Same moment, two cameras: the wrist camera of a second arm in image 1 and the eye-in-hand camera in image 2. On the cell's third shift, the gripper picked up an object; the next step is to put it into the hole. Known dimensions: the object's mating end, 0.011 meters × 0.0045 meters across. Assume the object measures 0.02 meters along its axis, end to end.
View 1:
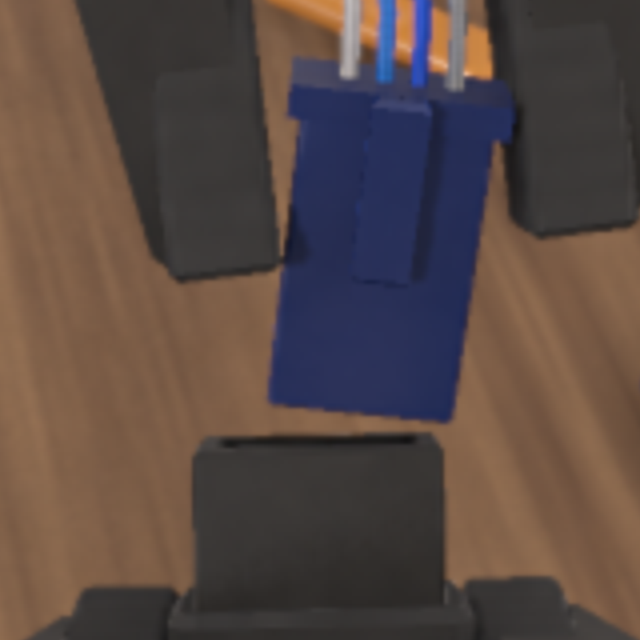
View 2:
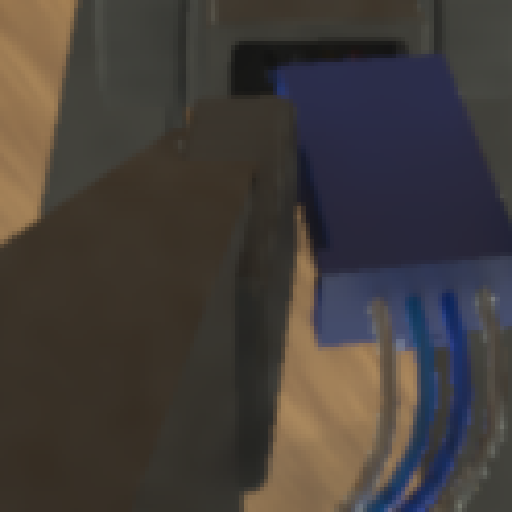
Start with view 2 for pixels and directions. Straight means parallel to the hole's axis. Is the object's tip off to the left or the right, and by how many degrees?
The left, 7°

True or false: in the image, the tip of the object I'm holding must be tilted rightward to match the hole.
True

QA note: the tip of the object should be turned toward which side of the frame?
Right

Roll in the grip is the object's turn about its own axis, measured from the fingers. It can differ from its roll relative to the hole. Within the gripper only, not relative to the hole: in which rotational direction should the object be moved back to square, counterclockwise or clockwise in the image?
Counterclockwise

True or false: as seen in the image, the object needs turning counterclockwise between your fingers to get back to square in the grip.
True

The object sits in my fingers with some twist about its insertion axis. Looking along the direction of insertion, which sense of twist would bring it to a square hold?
Counterclockwise

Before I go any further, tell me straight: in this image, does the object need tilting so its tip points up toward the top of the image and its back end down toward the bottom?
No

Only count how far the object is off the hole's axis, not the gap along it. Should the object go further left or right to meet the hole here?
left

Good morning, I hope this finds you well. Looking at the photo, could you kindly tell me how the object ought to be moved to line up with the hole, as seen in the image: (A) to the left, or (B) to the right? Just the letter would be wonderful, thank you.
A

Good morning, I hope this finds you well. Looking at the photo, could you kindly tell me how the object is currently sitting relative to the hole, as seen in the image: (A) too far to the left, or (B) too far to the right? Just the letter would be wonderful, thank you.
B
